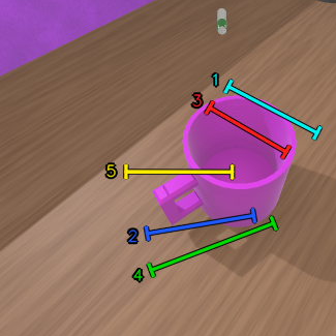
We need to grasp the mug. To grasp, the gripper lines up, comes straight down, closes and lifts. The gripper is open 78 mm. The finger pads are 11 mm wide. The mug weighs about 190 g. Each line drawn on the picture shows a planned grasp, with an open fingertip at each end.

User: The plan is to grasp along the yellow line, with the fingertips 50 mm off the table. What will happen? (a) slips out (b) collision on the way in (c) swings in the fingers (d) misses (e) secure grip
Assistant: e
